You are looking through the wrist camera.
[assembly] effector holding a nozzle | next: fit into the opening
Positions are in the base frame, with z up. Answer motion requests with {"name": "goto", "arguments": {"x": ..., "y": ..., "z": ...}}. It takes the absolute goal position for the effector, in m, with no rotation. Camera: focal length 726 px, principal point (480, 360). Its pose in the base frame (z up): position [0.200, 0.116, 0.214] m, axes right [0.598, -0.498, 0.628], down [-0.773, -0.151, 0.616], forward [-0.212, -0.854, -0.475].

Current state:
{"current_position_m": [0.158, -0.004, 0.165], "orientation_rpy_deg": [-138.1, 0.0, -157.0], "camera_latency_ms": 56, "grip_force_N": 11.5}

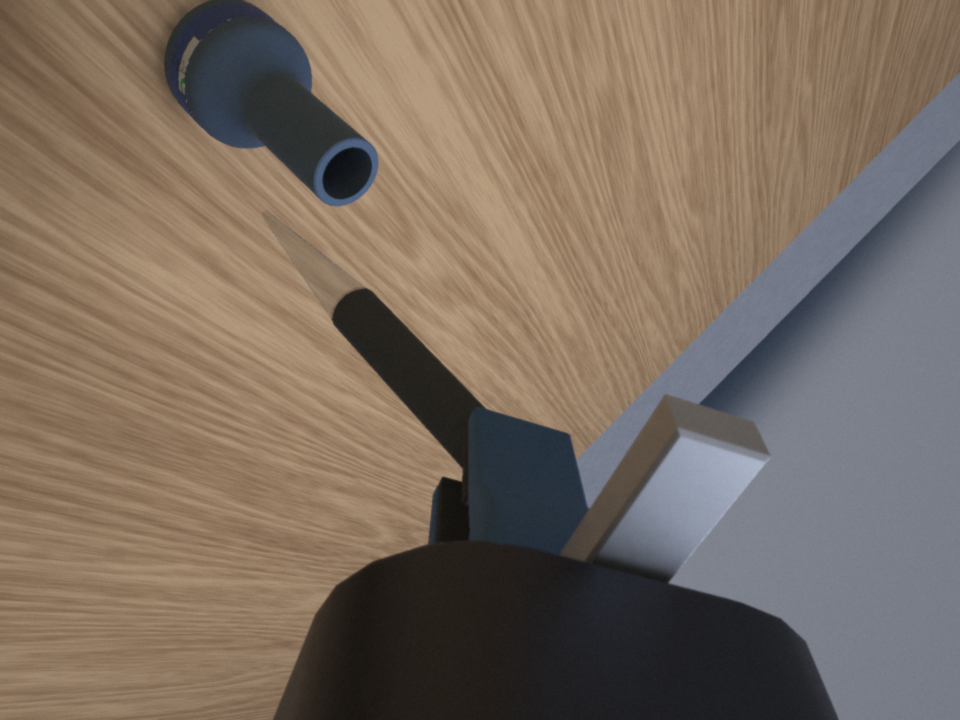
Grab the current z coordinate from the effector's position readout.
0.165 m
